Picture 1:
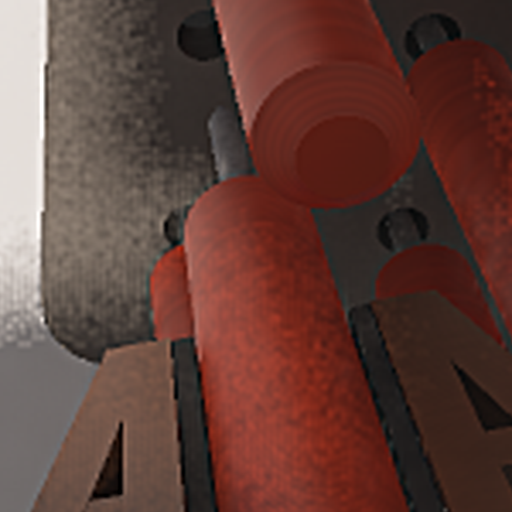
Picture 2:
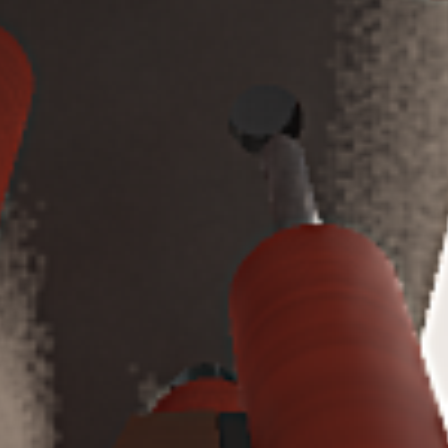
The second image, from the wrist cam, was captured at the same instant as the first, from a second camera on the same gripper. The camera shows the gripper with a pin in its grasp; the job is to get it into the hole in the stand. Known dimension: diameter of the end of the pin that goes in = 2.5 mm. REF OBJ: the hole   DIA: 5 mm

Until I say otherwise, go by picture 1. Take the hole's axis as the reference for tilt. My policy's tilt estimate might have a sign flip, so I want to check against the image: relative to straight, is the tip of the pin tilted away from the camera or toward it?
The tip is tilted away from the camera.

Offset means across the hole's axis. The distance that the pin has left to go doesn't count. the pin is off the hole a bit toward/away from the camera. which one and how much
away, 1.3 mm
